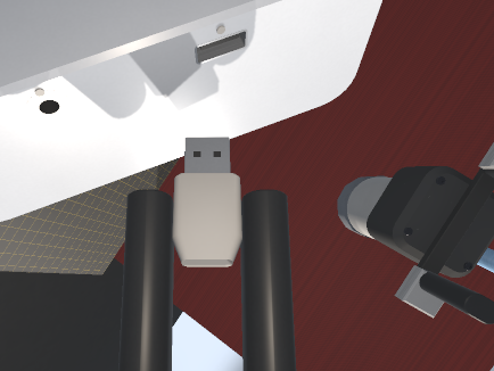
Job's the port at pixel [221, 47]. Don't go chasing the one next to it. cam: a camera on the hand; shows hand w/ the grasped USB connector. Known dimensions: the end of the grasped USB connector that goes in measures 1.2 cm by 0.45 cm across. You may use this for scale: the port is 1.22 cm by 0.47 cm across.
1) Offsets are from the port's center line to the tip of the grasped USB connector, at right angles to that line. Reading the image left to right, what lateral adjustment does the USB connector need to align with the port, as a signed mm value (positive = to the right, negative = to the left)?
+13.6 mm
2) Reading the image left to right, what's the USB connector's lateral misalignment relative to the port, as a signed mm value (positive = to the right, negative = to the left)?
-13.6 mm
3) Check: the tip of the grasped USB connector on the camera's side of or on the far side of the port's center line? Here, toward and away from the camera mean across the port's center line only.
far side
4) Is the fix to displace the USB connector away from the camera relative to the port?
No
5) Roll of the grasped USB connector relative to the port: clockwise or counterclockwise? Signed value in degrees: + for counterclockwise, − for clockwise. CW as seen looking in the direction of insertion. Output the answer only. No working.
-4
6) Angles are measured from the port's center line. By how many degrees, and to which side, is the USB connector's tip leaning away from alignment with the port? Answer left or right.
19 degrees, right
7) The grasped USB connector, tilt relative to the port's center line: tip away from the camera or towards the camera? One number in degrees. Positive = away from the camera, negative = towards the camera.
8
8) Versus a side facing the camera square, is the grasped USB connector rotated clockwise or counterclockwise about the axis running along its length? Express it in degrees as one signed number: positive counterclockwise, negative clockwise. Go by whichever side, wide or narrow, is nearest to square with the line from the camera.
0
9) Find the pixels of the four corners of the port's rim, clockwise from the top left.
(196, 47), (245, 30), (245, 46), (198, 62)
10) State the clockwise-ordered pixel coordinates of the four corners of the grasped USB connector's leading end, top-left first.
(184, 136), (229, 136), (228, 146), (185, 146)
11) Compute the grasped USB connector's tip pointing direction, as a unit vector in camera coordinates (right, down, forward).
[0.00, -0.91, 0.41]
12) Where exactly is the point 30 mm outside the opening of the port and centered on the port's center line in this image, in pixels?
(273, 146)
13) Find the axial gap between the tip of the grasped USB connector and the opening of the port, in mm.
9.3
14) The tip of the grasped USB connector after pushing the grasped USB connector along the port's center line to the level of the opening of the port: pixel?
(195, 115)
